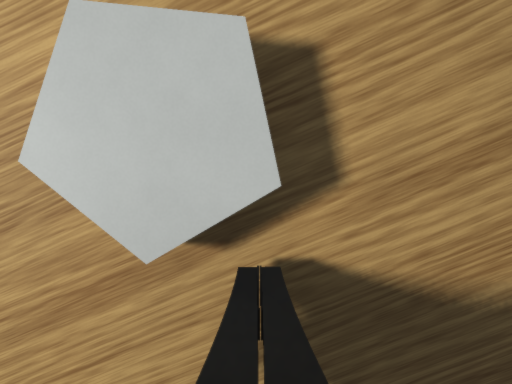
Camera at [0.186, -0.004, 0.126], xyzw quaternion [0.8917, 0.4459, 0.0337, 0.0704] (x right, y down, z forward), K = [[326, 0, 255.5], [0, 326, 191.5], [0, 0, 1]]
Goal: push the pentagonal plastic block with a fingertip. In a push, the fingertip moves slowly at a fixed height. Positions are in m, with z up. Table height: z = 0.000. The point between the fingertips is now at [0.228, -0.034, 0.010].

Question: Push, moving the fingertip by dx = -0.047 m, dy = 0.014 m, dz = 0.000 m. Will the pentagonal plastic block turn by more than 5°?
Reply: Yes.

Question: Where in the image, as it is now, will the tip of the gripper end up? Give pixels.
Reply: [212, 158]

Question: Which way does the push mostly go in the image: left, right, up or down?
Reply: up

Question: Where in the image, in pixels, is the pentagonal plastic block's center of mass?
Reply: [163, 131]

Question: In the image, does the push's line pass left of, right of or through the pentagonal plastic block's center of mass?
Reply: Right of it

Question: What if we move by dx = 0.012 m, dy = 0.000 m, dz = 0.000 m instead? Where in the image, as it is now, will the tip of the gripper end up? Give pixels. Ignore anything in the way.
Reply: [278, 304]

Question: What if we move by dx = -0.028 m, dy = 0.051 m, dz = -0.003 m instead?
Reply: [325, 138]
